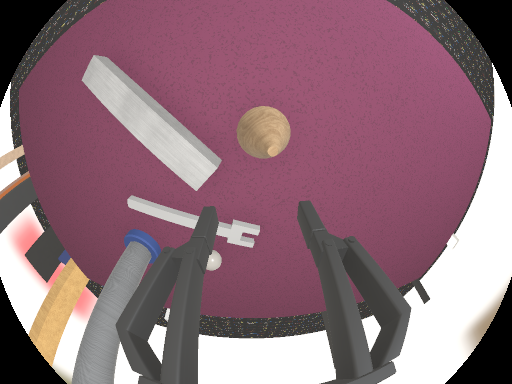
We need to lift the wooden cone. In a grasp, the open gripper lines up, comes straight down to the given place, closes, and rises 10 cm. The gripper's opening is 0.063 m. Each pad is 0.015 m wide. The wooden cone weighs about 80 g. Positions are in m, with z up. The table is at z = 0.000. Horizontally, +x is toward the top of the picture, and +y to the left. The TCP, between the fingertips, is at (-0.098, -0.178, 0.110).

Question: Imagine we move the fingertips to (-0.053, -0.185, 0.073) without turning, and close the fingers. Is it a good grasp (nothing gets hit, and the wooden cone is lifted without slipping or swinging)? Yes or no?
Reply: Yes

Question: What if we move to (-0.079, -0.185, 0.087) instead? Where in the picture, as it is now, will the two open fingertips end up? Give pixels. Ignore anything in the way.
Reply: (227, 180) and (301, 176)

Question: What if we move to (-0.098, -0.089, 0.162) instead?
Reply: (98, 250) and (160, 262)
